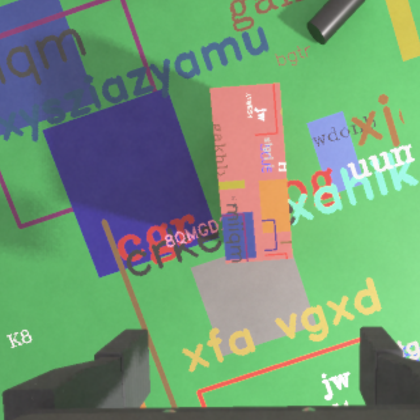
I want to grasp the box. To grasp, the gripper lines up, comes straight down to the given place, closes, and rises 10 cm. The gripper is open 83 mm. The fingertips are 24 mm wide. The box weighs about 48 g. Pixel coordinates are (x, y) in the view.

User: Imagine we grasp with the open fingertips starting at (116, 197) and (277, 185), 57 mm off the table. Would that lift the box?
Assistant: No.
